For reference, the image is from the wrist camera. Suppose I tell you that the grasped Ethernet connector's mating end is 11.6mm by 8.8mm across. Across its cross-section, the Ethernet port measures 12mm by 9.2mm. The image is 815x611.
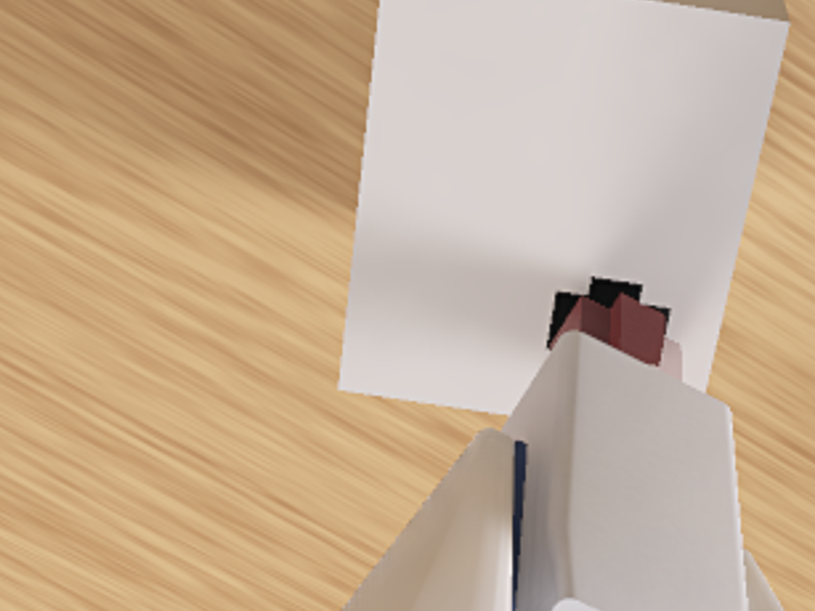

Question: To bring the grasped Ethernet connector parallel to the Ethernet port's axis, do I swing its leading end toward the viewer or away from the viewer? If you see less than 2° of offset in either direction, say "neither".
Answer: neither
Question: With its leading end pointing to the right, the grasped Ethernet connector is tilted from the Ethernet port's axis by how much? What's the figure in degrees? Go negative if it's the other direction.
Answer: +1
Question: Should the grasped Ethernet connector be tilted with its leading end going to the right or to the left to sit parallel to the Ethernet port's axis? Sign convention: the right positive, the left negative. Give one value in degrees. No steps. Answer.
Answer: -1
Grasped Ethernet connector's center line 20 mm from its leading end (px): (613, 451)
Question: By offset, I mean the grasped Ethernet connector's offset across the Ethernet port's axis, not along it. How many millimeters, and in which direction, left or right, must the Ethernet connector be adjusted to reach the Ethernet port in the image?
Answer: 0.8 mm, left
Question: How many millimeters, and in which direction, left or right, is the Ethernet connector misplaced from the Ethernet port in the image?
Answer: 0.8 mm, right
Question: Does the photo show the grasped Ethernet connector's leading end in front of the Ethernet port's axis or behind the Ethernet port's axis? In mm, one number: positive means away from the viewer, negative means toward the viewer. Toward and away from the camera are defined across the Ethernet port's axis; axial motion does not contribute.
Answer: +0.6
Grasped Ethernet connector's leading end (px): (616, 343)
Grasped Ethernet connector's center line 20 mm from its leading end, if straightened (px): (615, 446)
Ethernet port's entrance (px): (608, 329)
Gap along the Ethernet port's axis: 2.0 mm
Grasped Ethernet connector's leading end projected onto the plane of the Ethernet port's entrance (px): (616, 333)
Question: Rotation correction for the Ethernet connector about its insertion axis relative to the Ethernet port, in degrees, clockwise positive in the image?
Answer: -20
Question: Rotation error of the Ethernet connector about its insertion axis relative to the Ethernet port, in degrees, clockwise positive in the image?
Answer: +20
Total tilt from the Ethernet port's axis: 2°
